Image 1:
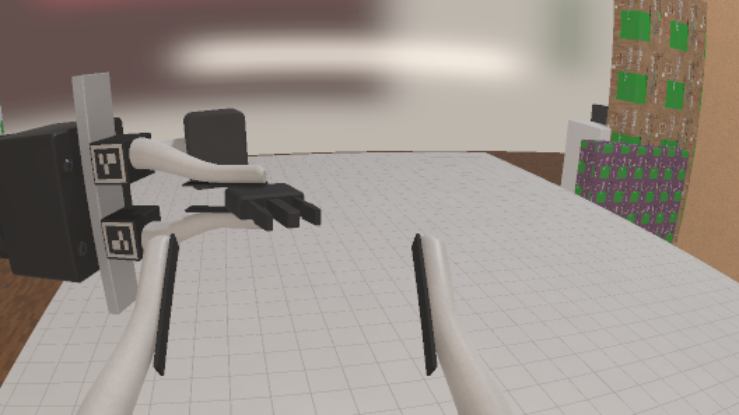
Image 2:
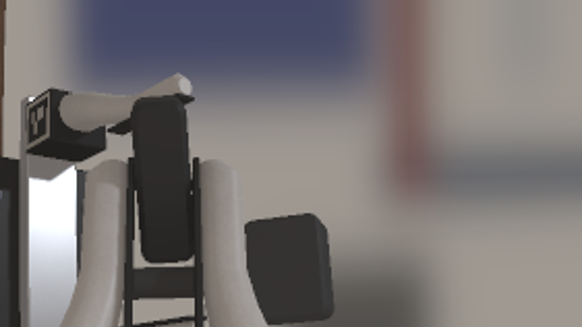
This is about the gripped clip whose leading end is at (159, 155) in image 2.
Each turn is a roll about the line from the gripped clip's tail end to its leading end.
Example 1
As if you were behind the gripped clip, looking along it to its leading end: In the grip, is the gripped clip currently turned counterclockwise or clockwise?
counterclockwise
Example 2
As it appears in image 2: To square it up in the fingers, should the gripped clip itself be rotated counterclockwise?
no
